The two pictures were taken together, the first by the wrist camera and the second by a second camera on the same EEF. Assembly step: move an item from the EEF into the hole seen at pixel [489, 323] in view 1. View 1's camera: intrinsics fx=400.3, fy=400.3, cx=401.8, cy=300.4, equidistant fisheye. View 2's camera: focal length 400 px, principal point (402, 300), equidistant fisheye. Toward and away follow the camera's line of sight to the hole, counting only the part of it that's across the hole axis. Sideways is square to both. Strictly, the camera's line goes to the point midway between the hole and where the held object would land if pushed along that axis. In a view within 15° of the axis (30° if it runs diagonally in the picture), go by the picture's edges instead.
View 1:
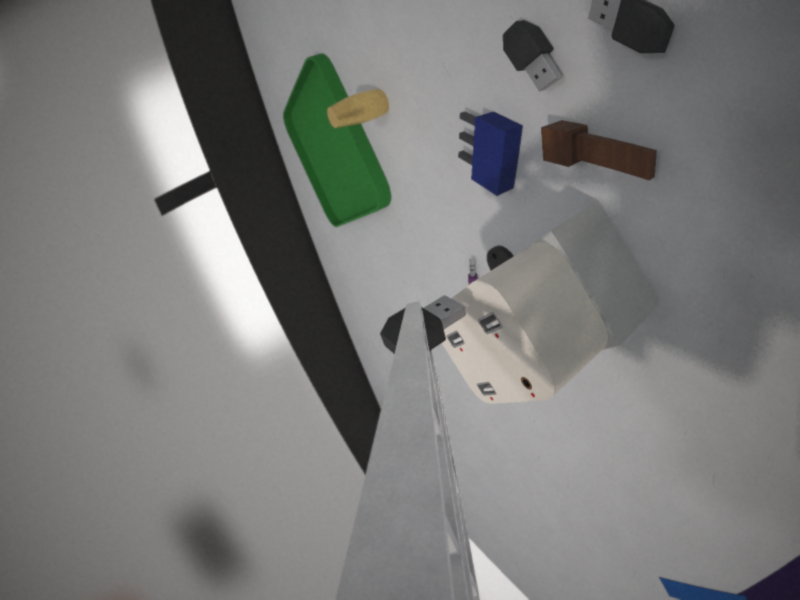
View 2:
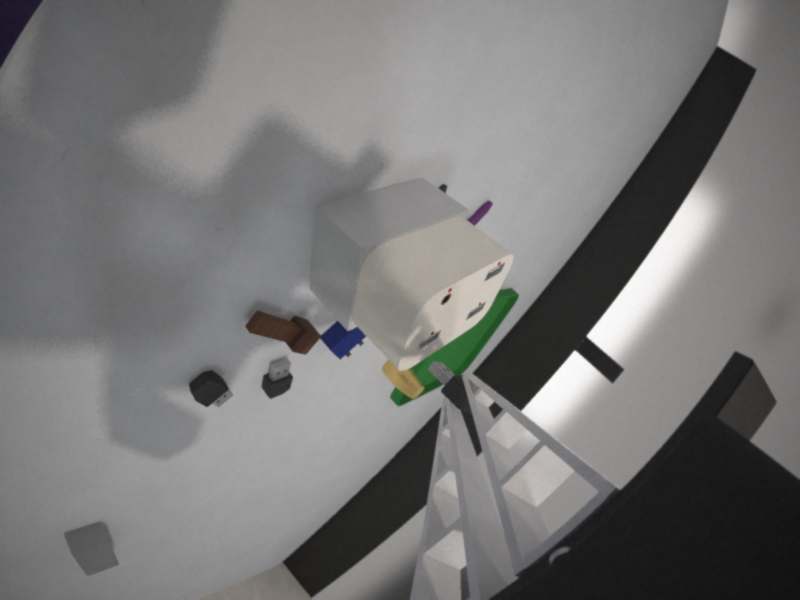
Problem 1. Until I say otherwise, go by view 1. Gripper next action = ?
Twist the item 39 degrees counterclockwise, as seen from its back end. Shift the item 0.0129 m toward the bottom of the picture and 0.0013 m to the near side. Then push it straight in.
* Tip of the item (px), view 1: (455, 304)
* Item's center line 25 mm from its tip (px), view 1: (400, 338)
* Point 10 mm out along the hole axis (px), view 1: (469, 337)
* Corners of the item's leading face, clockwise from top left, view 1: (444, 294), (464, 305), (466, 315), (446, 304)
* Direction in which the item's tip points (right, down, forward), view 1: [0.81, -0.47, 0.34]
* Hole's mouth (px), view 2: (429, 340)
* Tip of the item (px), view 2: (434, 365)
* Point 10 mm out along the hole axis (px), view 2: (444, 355)
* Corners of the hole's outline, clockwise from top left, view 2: (420, 342), (439, 331), (436, 338), (418, 350)
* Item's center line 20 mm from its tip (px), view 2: (464, 394)
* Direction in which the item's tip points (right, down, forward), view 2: [-0.66, -0.62, 0.42]
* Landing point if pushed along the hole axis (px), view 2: (424, 355)
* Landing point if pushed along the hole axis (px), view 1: (469, 295)

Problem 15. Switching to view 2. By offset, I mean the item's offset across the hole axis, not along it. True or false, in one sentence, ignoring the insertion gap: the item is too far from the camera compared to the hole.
True, it is too far from the camera.

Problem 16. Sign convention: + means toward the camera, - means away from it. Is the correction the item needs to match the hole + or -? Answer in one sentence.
The correction is +.
